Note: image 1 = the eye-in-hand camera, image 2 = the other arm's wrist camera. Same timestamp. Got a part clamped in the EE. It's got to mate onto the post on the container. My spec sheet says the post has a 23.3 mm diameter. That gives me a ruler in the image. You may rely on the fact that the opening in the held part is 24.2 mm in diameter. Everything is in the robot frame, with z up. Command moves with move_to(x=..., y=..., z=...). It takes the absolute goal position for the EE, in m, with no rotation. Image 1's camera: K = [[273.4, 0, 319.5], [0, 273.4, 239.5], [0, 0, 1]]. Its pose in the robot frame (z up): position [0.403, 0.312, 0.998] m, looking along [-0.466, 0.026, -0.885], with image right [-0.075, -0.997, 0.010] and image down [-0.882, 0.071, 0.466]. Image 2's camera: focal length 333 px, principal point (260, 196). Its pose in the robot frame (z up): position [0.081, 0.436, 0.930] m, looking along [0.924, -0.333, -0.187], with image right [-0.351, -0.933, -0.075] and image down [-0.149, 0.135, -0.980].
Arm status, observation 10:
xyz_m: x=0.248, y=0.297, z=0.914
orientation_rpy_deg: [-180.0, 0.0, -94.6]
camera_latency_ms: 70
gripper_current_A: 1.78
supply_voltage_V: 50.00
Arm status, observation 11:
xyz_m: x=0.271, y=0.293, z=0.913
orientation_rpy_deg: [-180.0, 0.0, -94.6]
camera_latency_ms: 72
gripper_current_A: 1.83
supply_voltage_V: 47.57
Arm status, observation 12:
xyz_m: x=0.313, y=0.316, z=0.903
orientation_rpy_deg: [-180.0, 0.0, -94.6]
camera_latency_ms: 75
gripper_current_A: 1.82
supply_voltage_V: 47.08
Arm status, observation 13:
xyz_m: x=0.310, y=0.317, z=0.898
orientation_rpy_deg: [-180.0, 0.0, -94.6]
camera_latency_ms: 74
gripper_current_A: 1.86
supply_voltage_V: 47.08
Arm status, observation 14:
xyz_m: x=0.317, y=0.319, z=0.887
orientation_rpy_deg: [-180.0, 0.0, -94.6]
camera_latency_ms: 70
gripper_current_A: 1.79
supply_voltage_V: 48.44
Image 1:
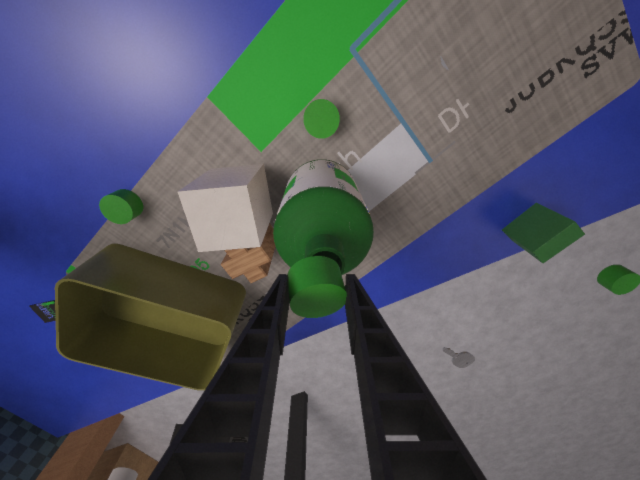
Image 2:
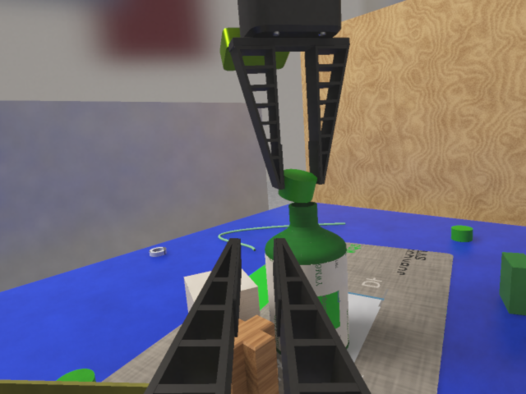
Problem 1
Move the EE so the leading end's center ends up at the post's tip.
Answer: move_to(x=0.317, y=0.313, z=0.879)
